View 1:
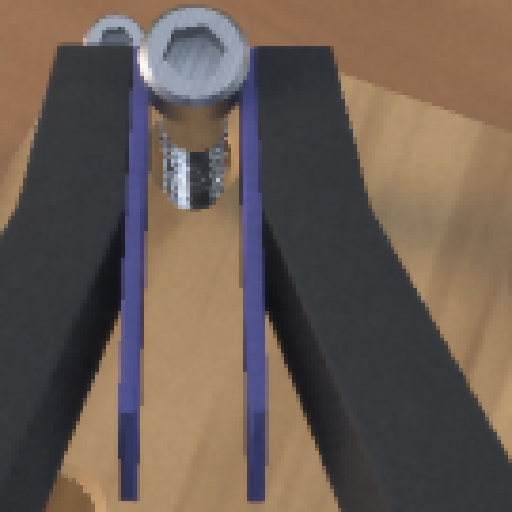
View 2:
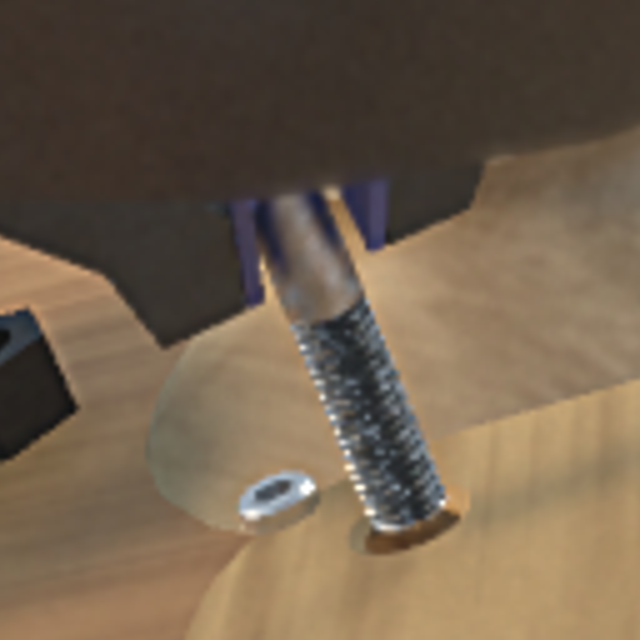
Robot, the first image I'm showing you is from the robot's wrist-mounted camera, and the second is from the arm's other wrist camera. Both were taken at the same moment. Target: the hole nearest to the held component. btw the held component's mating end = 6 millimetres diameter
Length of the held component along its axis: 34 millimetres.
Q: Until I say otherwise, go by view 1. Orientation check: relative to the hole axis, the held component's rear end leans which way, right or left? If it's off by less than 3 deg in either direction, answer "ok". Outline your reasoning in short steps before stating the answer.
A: Tip at (193, 183)
30 mm back along its center line: (194, 69)
If it were straight, that would be at (199, 76)
The difference has a component of 5.7 px left
At about 11.83 px/mm, that's 5.7 / 11.83 = 0.5 mm
Its rear end leans asin(0.5 / 30) = 1° that way, so its tip points right
So: ok
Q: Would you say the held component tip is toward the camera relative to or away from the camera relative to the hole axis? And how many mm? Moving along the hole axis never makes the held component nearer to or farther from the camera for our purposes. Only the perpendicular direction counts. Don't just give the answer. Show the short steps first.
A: View 1: tip at (193, 183), hole at (194, 153)
View 2: tip at (411, 512), hole at (408, 519)
Let g be the gap along the axis, d the offset away from view 1's camera, and s the offset to the right in view 1
s ≈ 0.1 mm
In view 1 it looks -2.9 mm out along the axis: 0.31 g + 0.95 d = -2.9
In view 2 it looks 0.4 mm out along the axis: 0.91 g + 0.42 d + 0.02 s = 0.4
Solving: g = 2.2 mm, d = -3.8 mm
So: toward, 3.8 mm
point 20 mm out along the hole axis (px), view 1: (197, 83)
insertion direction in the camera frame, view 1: [-0.03, 0.37, 0.93]
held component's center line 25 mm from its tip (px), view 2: (284, 204)
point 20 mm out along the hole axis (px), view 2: (315, 281)
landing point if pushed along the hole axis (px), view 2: (421, 538)
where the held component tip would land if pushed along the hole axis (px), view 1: (193, 190)
